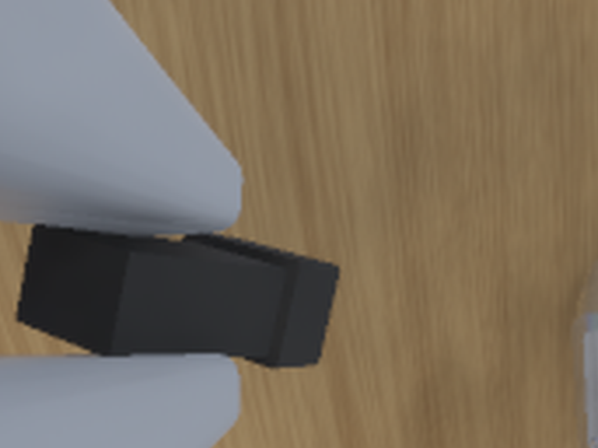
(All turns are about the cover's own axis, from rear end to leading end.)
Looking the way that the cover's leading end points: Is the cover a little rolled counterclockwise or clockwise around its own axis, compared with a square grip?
clockwise
